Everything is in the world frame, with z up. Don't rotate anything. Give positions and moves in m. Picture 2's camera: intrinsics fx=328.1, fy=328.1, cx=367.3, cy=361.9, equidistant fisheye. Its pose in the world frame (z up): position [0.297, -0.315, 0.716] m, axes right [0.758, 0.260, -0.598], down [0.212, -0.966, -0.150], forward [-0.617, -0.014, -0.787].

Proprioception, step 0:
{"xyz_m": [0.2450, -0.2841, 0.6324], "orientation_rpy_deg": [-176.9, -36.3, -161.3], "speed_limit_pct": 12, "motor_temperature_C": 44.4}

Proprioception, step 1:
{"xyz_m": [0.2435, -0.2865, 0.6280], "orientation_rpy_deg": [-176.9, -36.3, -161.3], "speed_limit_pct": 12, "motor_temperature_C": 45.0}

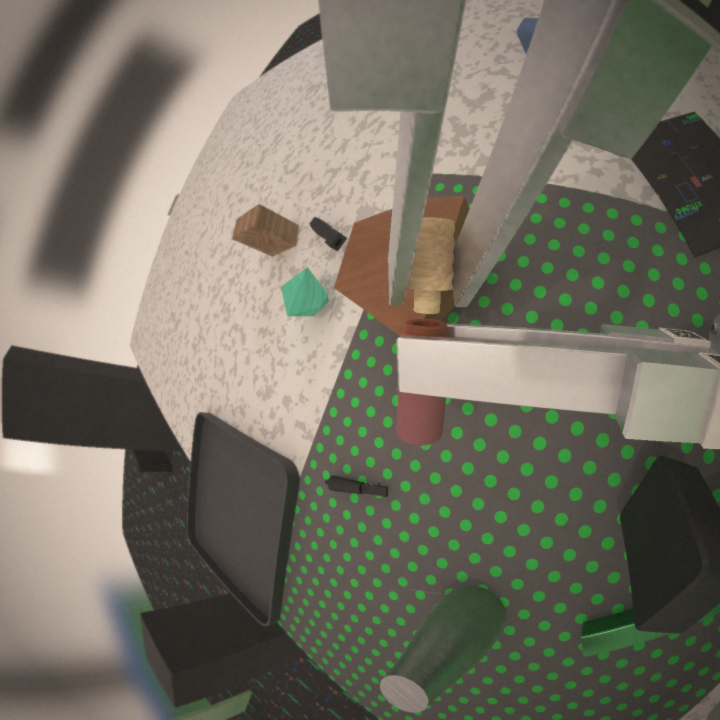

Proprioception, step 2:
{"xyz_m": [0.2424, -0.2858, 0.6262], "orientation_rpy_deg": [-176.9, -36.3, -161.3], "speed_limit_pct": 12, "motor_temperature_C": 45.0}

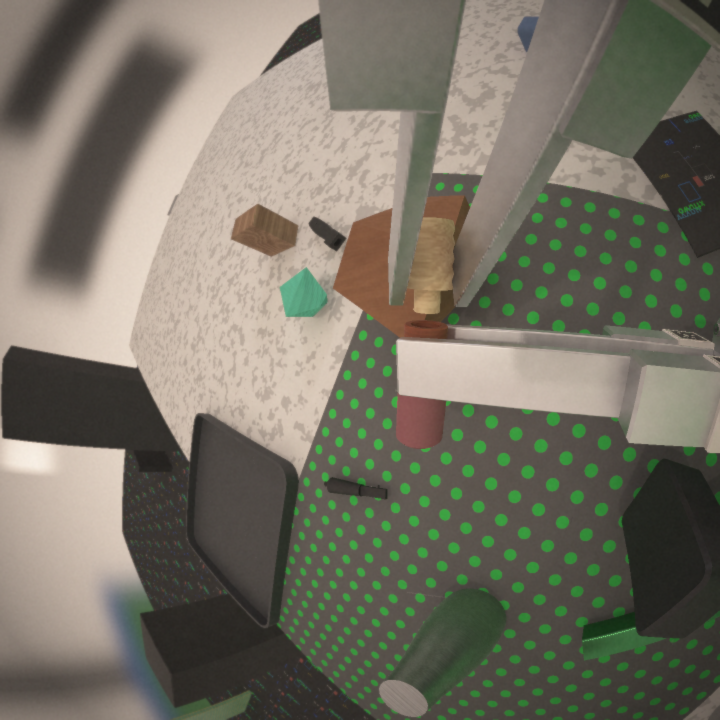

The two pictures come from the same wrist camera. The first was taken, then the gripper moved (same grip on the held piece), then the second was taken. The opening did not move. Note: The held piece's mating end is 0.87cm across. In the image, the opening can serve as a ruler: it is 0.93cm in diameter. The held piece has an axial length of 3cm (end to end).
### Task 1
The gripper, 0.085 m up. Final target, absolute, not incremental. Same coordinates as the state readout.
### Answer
[0.2424, -0.2858, 0.7112]
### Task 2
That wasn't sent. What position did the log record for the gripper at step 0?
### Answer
[0.2450, -0.2841, 0.6324]
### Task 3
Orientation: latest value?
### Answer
[-176.9, -36.3, -161.3]
